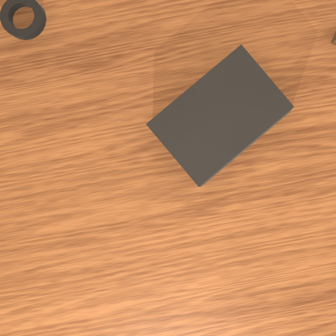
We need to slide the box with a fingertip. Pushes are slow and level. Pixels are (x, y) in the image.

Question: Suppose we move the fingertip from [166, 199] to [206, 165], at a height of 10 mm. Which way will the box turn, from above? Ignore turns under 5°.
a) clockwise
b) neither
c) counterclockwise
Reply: c
